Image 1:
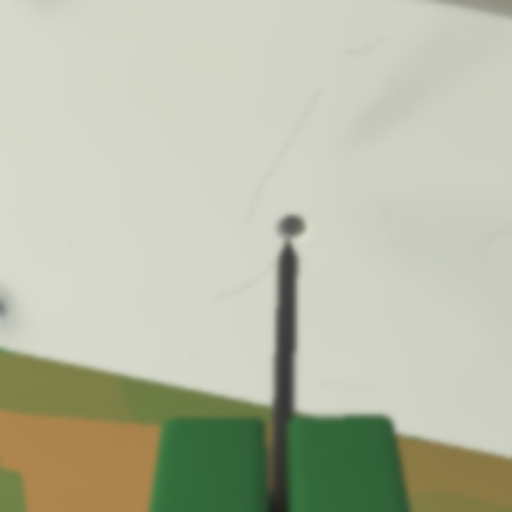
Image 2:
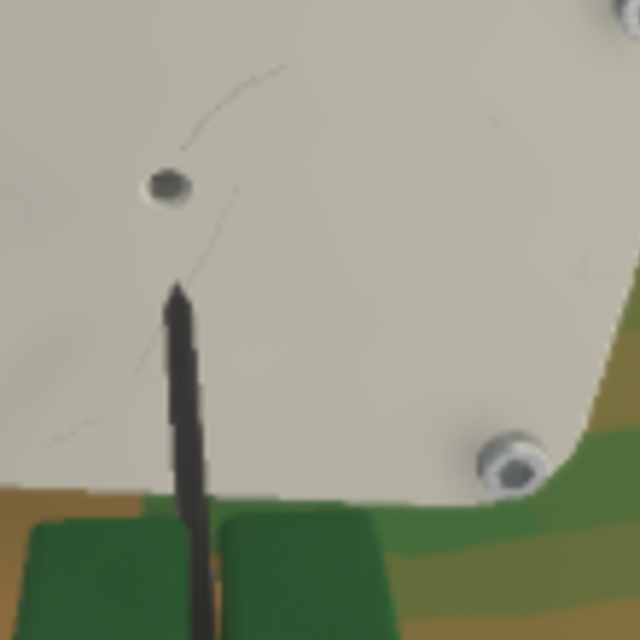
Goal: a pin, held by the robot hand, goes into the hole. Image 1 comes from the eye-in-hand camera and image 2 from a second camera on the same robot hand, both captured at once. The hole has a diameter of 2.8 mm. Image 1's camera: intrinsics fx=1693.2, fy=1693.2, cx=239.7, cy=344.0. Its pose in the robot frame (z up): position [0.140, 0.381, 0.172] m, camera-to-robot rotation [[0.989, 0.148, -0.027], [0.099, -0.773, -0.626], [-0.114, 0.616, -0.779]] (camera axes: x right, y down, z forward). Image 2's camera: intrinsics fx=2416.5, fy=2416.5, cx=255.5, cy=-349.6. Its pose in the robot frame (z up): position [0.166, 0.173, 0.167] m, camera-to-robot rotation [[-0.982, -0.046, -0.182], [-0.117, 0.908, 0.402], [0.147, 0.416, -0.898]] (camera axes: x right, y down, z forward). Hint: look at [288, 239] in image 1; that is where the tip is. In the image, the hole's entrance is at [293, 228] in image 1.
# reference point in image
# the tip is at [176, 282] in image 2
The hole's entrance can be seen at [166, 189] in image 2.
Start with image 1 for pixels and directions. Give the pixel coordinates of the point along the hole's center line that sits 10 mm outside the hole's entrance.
[284, 284]

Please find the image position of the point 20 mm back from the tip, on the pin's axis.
[284, 372]

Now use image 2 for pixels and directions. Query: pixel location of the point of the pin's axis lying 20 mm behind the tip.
[189, 477]

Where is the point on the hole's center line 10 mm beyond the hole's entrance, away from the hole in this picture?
[183, 279]

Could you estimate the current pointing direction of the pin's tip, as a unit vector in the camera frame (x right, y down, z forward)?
[-0.07, -0.37, 0.93]

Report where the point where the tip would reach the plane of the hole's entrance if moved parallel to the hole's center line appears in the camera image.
[165, 224]

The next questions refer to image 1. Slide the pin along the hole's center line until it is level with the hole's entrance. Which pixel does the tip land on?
[294, 203]

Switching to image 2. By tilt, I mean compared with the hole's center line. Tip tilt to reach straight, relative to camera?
4° toward the camera.

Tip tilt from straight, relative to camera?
4° away from the camera.

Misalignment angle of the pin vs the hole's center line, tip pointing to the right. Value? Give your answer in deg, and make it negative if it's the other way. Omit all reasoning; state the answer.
4

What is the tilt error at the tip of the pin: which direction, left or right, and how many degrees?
Right, 4°

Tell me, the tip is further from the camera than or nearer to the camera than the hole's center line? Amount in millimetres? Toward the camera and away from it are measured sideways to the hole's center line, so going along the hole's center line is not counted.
3.1 mm further

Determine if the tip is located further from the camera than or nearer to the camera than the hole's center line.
further

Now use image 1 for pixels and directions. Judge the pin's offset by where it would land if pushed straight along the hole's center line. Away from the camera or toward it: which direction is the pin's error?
Toward the camera.

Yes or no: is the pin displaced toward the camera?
Yes
